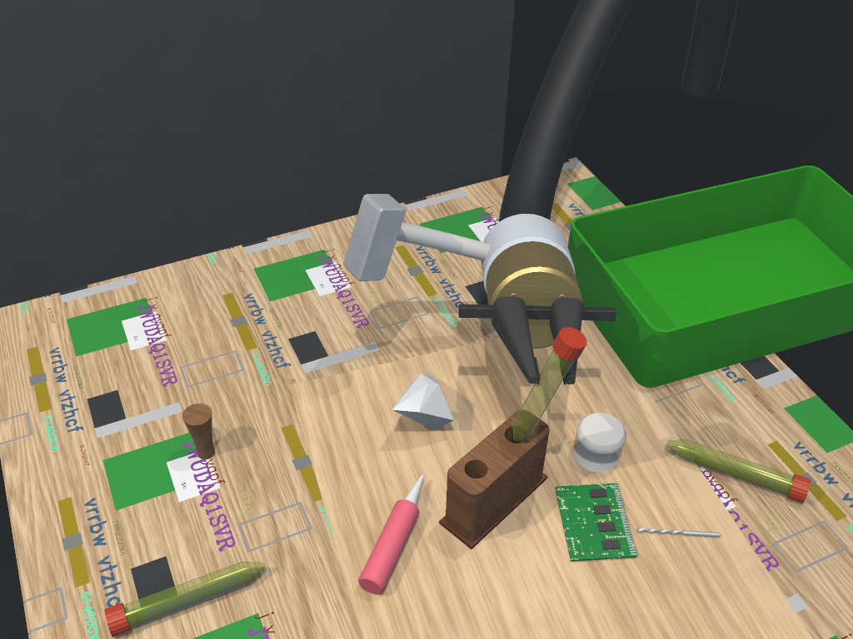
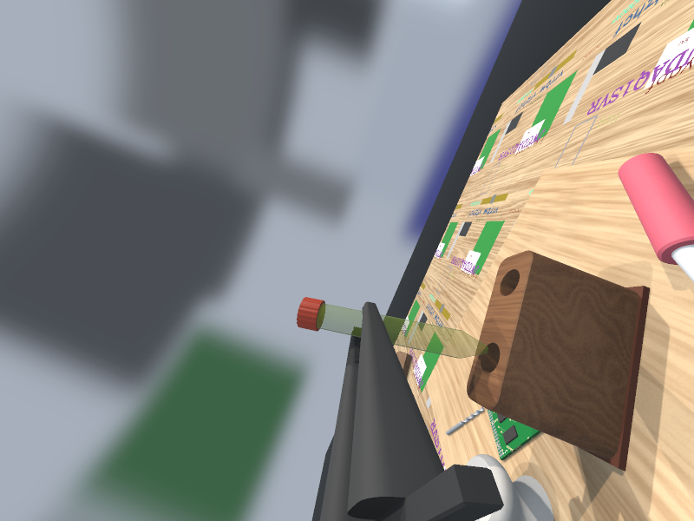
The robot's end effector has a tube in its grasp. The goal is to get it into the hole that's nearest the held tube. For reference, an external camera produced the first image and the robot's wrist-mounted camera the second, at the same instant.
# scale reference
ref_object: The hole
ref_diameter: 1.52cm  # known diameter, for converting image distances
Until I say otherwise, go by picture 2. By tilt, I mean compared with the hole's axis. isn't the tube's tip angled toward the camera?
yes

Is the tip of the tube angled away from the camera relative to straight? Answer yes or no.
no

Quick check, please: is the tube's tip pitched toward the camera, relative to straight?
Yes

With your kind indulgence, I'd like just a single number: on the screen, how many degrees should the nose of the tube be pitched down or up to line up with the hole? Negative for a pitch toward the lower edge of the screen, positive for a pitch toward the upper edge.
-11°

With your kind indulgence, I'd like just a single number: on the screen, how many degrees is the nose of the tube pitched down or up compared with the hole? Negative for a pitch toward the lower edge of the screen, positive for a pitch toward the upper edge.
+11°

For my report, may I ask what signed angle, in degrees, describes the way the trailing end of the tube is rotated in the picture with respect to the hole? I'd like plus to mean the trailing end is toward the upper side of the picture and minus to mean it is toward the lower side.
-11°

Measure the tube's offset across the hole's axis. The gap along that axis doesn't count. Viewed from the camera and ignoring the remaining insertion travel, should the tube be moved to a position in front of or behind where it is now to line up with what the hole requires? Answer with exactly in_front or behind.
in_front

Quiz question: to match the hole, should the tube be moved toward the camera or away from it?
Toward it

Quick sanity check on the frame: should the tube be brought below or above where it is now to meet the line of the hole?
Below

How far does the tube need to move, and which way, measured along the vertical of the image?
3.1 mm toward the bottom

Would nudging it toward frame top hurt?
Yes
